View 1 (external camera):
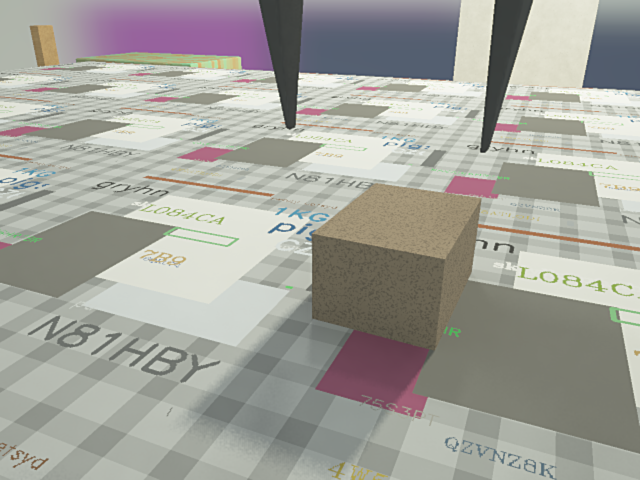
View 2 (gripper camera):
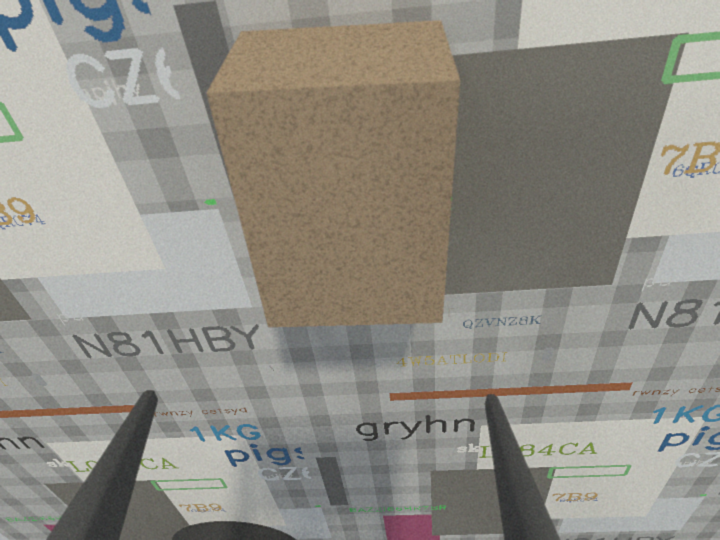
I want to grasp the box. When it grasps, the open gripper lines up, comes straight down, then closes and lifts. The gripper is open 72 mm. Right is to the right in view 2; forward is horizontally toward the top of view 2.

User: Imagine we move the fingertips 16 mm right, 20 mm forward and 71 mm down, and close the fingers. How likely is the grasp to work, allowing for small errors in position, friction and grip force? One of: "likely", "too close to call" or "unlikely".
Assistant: too close to call

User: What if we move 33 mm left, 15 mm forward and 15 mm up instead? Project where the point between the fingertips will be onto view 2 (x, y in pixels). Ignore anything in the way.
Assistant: (125, 415)
